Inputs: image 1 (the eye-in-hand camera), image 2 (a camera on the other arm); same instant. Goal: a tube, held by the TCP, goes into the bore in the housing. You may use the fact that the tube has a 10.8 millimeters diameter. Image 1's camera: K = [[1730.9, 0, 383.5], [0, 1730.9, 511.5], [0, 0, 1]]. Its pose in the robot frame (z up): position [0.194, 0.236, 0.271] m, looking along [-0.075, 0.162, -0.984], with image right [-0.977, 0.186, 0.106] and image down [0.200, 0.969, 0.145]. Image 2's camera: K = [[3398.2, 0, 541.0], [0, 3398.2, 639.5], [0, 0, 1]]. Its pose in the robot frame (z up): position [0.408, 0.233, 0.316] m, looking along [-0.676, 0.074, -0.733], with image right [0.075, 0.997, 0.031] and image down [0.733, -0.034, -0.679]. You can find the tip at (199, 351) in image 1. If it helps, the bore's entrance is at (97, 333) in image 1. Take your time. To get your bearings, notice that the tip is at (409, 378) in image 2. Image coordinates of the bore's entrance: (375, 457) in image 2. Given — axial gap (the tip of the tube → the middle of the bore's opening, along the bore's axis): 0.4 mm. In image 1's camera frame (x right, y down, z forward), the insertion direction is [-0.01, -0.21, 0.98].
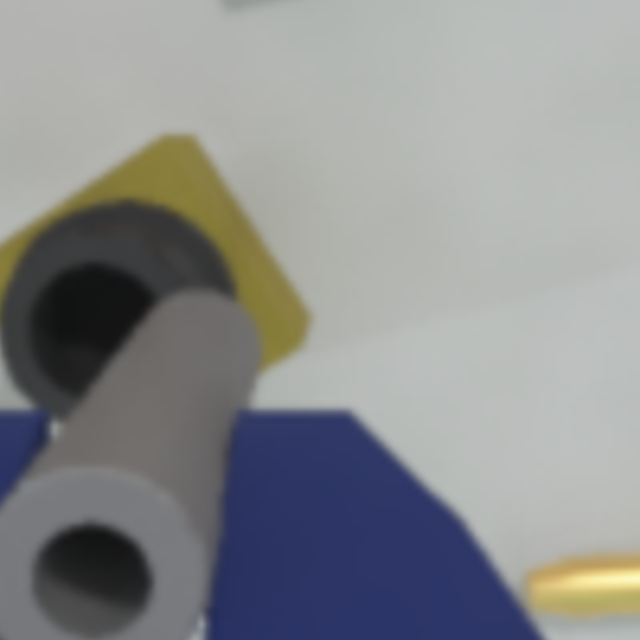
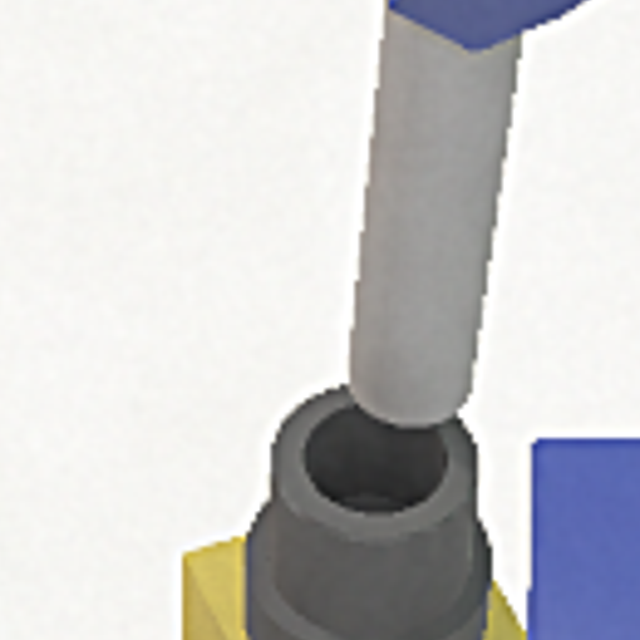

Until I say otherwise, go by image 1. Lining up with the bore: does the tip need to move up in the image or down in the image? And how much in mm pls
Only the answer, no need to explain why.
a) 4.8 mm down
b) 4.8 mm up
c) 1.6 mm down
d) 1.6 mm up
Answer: d

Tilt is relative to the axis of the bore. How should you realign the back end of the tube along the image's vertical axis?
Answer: Tilt it up

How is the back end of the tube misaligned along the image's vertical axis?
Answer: Tilted down
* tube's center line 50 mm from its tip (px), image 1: (141, 474)
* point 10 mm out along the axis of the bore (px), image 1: (78, 346)
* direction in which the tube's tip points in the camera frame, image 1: [-0.04, -0.24, 0.97]
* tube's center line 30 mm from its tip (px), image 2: (441, 120)
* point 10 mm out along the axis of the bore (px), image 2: (380, 379)
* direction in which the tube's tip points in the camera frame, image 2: [-0.11, 0.61, 0.78]
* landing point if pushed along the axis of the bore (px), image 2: (409, 381)
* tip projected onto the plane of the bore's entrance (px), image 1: (199, 351)

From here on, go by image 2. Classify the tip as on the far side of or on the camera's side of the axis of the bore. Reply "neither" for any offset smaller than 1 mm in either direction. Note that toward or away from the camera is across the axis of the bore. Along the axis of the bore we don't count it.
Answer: far side

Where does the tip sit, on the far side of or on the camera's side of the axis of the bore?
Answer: far side
